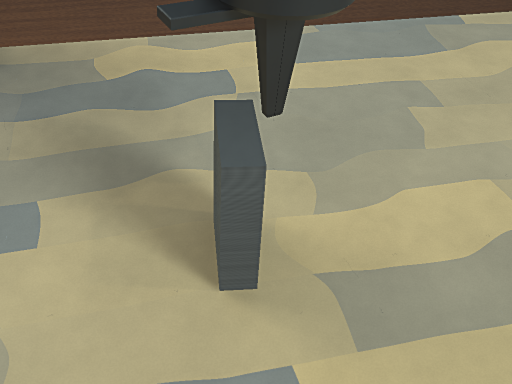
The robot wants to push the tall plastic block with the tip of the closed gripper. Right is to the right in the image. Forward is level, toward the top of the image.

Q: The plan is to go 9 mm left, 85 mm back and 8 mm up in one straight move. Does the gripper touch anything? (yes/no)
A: yes
